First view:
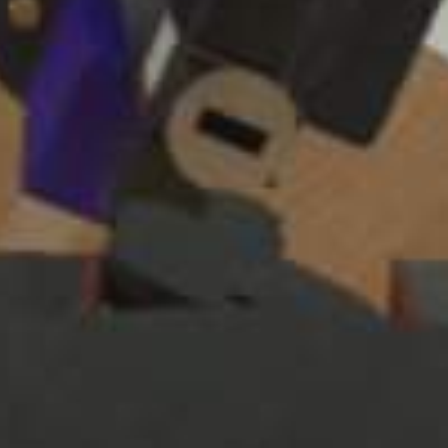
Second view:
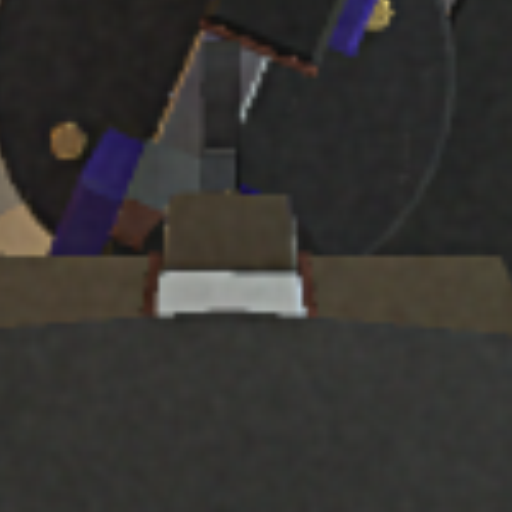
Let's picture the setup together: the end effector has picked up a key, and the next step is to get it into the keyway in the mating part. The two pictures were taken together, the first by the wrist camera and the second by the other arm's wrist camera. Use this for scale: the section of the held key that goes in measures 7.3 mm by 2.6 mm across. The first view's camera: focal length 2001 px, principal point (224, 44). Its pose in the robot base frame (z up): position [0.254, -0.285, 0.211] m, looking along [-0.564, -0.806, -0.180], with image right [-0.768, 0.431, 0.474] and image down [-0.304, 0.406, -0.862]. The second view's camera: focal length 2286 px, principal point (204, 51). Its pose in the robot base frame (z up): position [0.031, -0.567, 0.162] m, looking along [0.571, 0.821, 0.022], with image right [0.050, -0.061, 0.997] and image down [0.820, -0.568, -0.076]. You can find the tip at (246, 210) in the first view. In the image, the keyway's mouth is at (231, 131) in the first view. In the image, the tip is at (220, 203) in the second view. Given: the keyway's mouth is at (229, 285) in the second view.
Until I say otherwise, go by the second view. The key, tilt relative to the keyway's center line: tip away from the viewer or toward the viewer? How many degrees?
Toward, 6°
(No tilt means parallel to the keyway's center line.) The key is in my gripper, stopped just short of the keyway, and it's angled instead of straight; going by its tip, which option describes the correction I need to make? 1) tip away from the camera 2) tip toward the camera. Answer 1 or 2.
1
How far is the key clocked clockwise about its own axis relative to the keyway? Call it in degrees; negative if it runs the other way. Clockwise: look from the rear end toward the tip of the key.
0
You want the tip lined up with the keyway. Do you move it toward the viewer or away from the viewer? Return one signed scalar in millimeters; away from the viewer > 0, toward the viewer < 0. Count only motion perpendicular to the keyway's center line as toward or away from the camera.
-1.0
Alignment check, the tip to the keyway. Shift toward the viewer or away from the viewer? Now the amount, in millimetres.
Toward, 1.0 mm
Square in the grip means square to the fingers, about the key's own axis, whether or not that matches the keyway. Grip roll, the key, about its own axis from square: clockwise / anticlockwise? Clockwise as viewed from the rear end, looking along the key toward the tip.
Clockwise
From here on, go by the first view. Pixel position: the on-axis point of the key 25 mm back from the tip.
(244, 285)
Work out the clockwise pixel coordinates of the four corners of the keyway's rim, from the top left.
(204, 105), (271, 133), (259, 158), (192, 130)
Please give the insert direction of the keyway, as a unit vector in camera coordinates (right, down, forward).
[-0.09, -0.20, 0.98]
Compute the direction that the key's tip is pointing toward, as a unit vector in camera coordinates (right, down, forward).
[0.02, -0.15, 0.99]
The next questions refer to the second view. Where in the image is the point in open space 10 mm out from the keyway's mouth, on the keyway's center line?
(229, 248)
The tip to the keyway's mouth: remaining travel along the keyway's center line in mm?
28.0 mm
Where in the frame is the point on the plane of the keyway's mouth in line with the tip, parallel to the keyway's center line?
(218, 299)
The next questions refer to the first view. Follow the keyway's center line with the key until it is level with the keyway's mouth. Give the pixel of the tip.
(220, 134)
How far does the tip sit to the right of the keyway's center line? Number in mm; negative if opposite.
-1.2
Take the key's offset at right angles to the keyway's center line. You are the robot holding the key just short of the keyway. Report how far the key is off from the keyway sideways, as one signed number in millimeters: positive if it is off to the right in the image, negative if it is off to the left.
-1.2 mm
